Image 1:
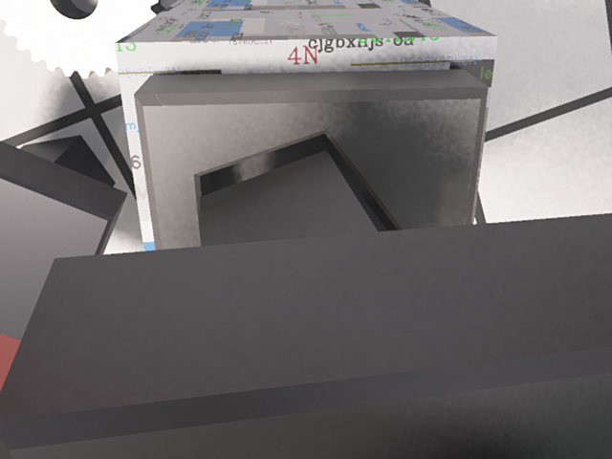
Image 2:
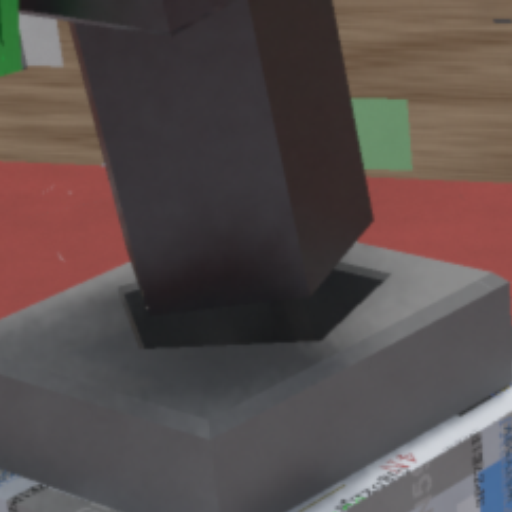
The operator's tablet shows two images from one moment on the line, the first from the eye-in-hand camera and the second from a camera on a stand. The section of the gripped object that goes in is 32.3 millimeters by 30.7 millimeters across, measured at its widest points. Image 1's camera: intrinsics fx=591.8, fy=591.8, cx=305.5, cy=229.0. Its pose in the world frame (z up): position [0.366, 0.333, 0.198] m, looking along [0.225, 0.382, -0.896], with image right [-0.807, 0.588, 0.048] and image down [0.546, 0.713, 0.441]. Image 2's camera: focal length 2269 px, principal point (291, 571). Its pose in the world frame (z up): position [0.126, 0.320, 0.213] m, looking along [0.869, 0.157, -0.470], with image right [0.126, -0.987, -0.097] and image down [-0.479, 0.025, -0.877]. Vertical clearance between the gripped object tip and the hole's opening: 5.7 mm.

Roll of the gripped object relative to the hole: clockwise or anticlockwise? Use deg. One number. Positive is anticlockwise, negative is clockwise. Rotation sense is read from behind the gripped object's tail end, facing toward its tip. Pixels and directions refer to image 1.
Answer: -1
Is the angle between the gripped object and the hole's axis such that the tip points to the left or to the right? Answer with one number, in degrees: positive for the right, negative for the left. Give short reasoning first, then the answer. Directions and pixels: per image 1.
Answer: Tip at (292, 248)
30 mm back along its center line: (332, 372)
If it were straight, that would be at (299, 373)
The difference has a component of 33.7 px to the right
At about 8.79 px/mm, that's 33.7 / 8.79 = 3.8 mm
Its tail end leans asin(3.8 / 30) = 7° that way, so its tip points to the left
Answer: -7
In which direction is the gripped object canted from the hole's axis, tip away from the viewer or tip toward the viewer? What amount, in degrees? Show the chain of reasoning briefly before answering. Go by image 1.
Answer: If it were straight, the gripped object would be seen about 28° from end-on
It's seen about 30° from end-on
Its tail end leans 30 - 28 = 2° away from the viewer, so its tip points toward the viewer
Answer: 2° toward
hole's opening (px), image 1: (291, 234)
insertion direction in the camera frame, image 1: [-0.05, -0.44, 0.90]
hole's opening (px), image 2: (246, 297)
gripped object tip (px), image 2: (243, 255)
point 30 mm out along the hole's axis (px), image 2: (220, 64)
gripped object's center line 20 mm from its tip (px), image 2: (210, 106)
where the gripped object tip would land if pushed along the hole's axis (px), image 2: (248, 297)
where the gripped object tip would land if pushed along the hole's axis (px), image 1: (291, 232)
